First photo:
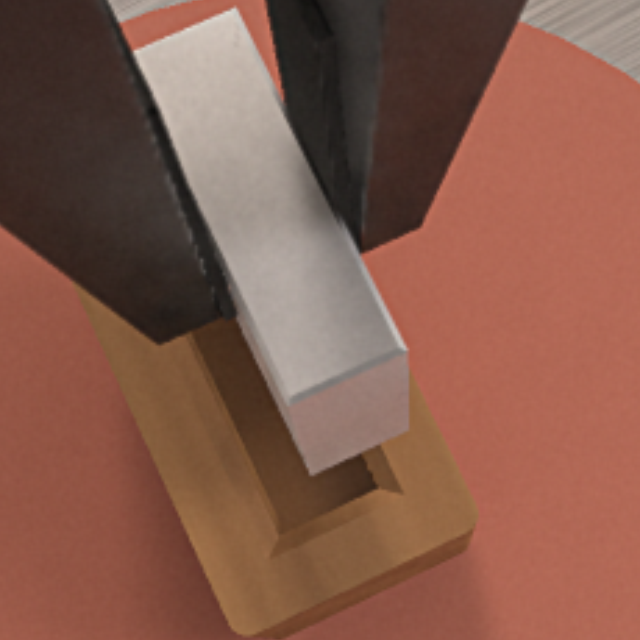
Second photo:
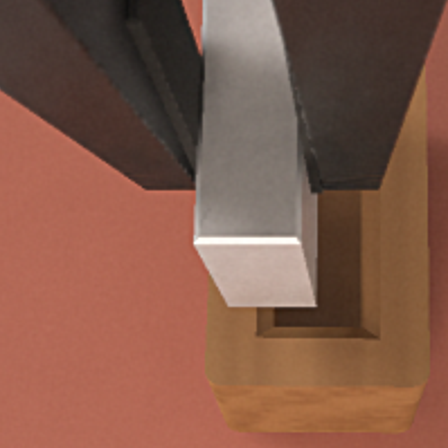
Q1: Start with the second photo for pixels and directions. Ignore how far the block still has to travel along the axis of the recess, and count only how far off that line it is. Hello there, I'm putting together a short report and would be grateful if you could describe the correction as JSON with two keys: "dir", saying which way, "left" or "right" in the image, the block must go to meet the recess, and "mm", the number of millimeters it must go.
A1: {"dir": "right", "mm": 5.3}

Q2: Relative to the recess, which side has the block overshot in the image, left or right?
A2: Left

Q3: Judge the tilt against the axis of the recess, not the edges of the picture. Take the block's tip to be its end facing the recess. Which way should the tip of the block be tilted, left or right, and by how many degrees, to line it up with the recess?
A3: Left, 3 degrees

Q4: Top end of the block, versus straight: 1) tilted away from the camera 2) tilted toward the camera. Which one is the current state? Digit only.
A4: 2

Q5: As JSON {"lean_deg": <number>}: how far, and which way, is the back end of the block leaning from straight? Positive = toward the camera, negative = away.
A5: {"lean_deg": 4}

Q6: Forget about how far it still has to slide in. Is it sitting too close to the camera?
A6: Yes

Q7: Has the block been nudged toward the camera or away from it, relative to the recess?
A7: Toward it
